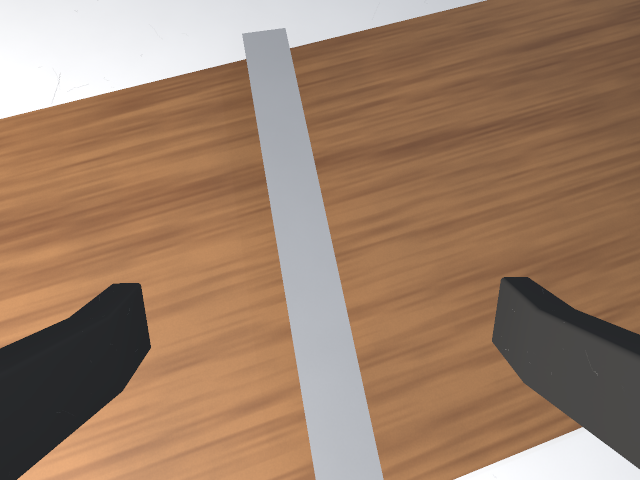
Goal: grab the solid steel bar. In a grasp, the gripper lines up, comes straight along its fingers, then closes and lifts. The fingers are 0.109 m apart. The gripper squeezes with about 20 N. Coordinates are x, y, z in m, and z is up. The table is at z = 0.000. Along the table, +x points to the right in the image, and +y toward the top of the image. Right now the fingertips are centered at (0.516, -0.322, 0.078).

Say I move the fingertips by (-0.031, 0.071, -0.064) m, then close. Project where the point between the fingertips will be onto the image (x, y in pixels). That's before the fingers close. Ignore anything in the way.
(259, 201)

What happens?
It's held firmly, and lifts cleanly.
